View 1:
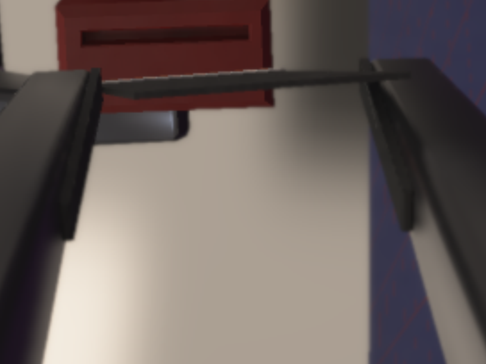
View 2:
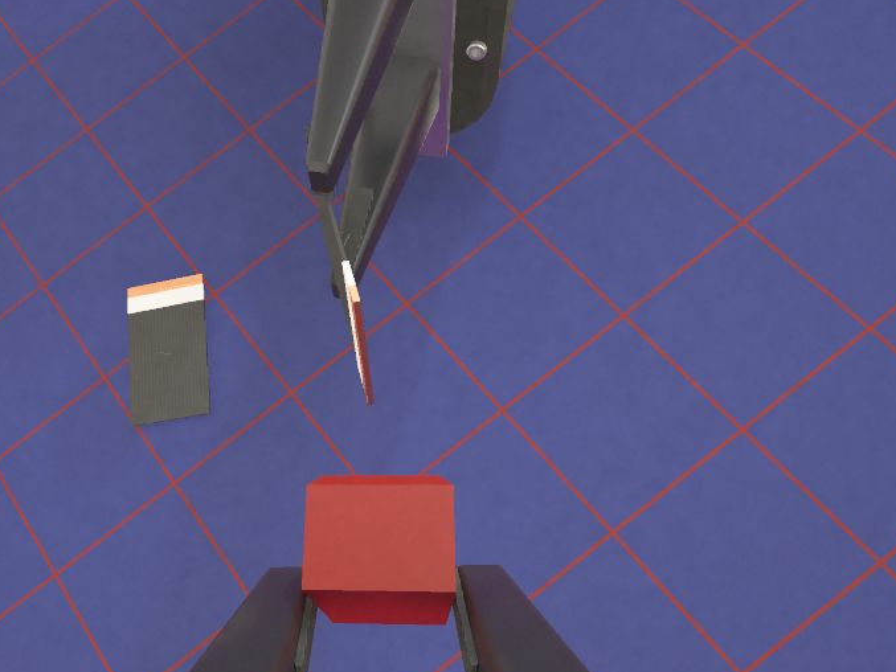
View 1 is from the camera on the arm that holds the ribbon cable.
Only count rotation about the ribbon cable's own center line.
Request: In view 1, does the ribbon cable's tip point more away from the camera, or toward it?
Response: away

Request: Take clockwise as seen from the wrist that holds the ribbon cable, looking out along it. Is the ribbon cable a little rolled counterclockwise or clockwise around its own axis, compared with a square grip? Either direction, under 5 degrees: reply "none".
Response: none

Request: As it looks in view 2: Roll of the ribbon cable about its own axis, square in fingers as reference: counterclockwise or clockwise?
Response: clockwise
